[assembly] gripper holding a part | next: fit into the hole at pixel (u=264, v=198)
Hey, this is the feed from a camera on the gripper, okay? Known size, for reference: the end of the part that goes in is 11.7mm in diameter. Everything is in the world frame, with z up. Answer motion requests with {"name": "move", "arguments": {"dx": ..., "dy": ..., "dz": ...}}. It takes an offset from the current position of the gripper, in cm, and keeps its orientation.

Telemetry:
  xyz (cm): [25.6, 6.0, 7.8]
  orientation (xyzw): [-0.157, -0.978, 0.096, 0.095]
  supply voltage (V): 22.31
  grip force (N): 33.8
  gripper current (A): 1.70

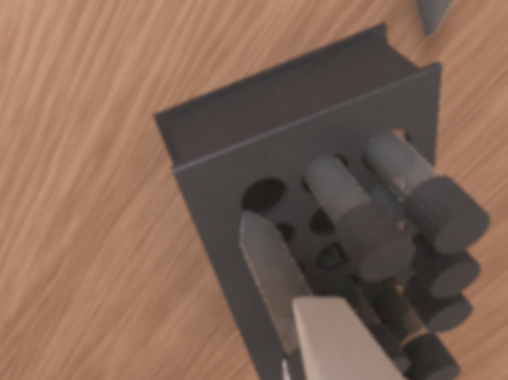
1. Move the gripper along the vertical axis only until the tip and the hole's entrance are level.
{"name": "move", "arguments": {"dx": 0.0, "dy": 0.0, "dz": 0.0}}
